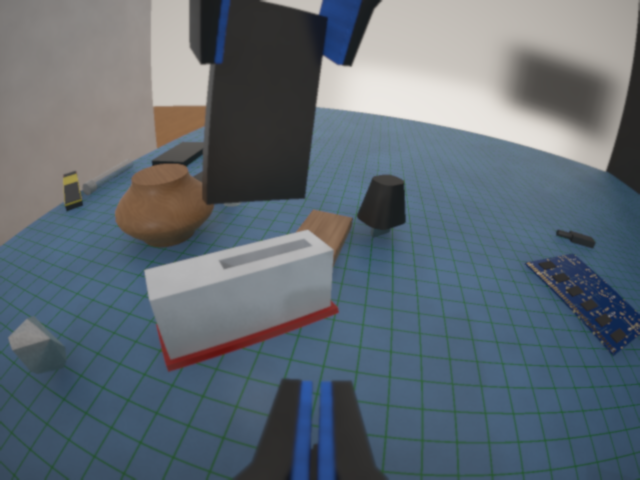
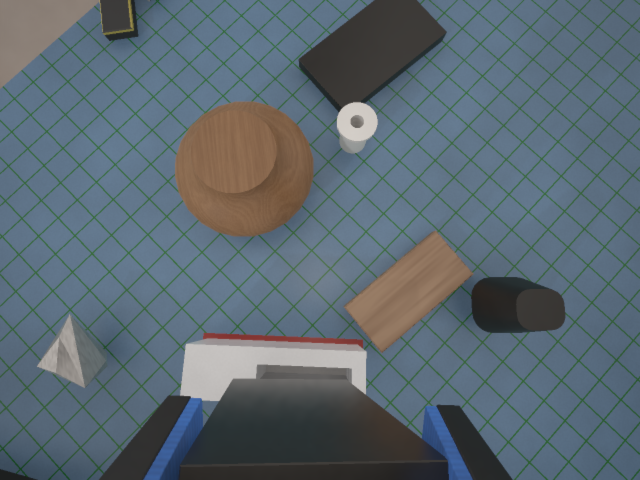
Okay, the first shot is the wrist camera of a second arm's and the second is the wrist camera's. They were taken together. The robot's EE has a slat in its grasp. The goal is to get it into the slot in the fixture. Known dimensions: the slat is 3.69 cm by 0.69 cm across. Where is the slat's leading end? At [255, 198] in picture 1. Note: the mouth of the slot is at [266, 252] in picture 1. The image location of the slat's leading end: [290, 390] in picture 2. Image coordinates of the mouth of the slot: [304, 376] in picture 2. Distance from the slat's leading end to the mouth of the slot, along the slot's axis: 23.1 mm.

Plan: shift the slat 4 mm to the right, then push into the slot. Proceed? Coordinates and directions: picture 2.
Not yet. Tilt the slat's back end 7.6° to the left, pivoting on its leading end. Then make that move, and push it straight in.
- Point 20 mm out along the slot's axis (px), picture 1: [264, 204]
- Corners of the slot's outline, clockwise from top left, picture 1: [218, 260], [304, 238], [312, 245], [223, 269]
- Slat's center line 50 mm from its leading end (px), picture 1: [268, 54]
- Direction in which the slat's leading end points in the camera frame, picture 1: [-0.12, 0.92, 0.38]
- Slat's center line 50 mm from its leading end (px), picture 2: [306, 445]
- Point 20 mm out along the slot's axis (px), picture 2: [301, 387]
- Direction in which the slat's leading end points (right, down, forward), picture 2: [-0.13, 0.22, 0.97]
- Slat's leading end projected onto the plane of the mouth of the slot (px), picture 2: [294, 376]
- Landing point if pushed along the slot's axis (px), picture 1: [258, 255]
